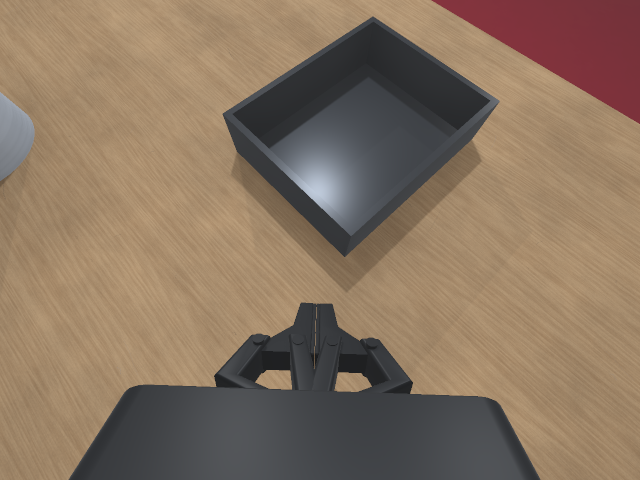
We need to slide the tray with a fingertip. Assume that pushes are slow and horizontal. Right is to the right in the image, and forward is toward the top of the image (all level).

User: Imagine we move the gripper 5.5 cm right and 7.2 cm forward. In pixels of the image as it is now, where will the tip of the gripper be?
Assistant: [414, 180]

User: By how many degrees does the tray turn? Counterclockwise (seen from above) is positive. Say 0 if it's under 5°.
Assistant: 0
